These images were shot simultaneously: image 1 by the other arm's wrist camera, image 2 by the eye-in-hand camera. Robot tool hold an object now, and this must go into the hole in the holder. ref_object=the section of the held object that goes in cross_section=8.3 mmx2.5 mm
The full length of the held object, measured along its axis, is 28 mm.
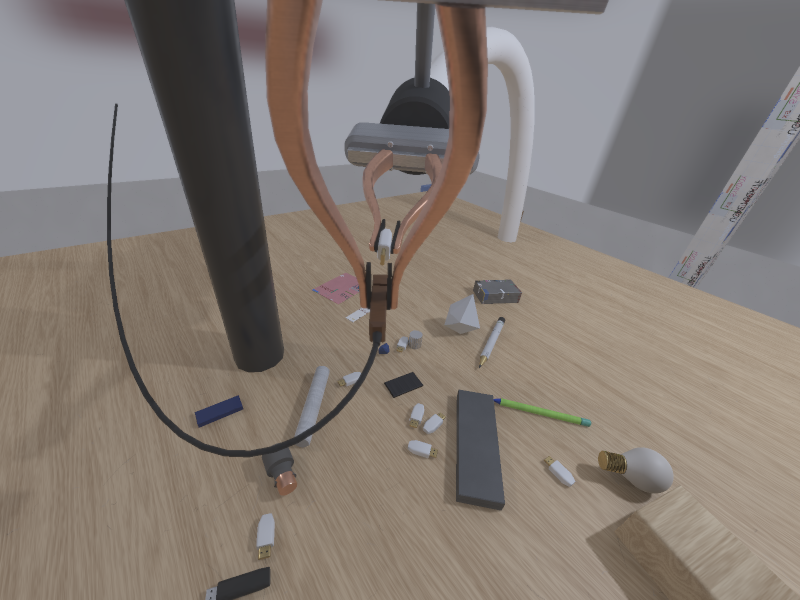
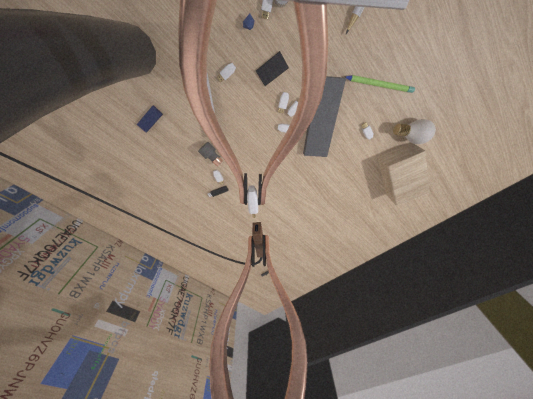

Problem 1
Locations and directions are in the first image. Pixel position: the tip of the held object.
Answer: [382, 260]

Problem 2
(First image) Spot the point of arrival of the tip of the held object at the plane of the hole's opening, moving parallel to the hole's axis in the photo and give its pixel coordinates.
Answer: [381, 280]

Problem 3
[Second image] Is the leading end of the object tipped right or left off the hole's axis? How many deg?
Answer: left, 3 degrees

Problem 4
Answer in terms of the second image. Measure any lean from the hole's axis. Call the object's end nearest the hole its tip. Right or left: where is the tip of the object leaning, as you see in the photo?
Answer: left

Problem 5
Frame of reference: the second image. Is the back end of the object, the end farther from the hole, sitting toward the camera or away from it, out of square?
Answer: Toward the camera

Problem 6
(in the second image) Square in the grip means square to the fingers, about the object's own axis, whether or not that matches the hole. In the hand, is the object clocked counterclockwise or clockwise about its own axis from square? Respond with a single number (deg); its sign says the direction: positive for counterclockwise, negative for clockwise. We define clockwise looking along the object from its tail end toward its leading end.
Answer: 3

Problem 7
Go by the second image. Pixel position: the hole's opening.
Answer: [256, 227]

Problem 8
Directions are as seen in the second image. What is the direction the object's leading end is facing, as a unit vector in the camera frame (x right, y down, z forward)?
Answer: [0.02, 0.70, 0.71]

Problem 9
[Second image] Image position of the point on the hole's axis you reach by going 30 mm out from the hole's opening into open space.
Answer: [251, 203]

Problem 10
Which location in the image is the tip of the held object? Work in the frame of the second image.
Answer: [254, 214]

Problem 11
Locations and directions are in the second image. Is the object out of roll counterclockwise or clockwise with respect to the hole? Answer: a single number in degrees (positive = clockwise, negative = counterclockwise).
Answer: -2

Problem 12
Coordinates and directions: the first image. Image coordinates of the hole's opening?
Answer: [380, 284]

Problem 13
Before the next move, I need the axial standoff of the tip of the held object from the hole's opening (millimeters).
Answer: 19.7 mm

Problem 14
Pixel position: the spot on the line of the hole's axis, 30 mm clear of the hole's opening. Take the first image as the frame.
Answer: [382, 254]

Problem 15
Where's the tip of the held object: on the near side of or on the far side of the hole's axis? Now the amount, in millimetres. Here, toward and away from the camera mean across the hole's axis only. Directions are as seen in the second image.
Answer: near side, 2.6 mm

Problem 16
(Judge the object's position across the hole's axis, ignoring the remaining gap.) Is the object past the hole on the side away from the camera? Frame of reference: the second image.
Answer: No

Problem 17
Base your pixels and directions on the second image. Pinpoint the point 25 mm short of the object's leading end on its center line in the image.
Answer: [251, 192]

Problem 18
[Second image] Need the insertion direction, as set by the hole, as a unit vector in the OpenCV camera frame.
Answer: [0.10, 0.74, 0.66]

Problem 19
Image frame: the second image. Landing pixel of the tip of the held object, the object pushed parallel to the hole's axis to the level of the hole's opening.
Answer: [257, 230]
